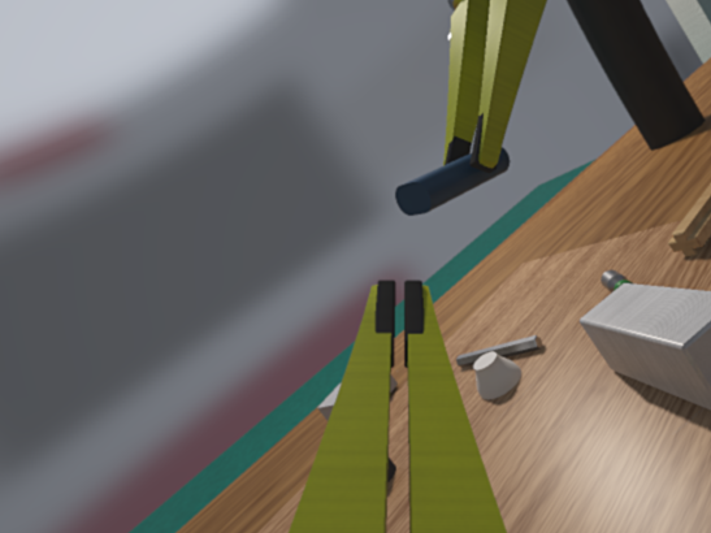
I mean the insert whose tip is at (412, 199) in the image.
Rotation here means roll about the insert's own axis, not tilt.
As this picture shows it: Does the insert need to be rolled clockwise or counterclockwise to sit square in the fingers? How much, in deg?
Counterclockwise, 14°
